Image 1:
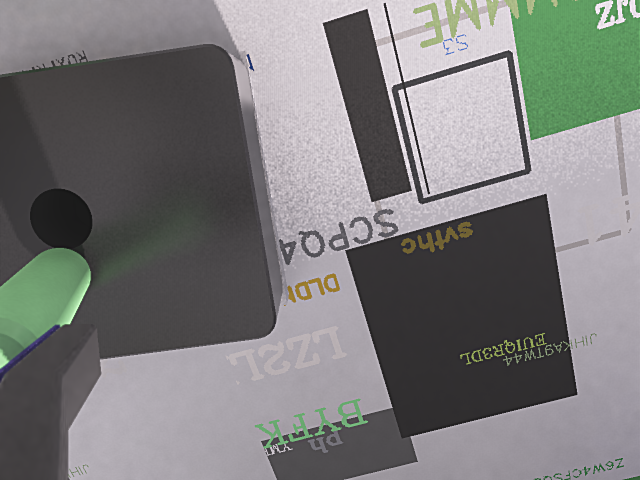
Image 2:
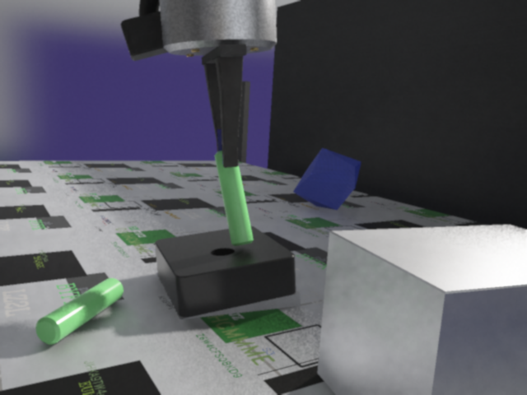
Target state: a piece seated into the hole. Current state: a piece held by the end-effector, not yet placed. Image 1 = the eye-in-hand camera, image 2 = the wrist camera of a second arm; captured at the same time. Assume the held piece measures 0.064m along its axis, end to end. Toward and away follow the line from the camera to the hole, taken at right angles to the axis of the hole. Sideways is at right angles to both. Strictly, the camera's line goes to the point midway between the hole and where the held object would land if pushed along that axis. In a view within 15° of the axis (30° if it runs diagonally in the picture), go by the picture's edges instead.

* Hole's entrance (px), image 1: (61, 219)
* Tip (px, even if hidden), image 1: (60, 274)
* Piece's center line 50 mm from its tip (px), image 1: (11, 337)
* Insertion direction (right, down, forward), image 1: [0.00, -0.22, 0.97]
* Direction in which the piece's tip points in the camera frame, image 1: [-0.31, -0.13, 0.94]
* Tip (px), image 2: (243, 244)
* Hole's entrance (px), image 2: (222, 251)
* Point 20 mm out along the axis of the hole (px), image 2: (220, 222)
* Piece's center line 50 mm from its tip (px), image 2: (228, 171)
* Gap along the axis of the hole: 3.4 mm
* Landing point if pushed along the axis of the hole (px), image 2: (243, 249)
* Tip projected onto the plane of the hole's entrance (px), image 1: (66, 270)
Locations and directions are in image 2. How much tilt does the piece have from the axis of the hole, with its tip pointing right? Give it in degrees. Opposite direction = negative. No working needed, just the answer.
+7.5
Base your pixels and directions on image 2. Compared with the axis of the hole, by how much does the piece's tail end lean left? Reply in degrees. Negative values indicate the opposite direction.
+7.5
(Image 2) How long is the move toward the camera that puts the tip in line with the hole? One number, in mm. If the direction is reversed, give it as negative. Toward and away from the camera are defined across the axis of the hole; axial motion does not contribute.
+2.2
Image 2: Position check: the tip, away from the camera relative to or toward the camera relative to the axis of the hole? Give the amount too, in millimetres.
Away, 2.2 mm
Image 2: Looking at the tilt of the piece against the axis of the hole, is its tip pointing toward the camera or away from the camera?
Toward
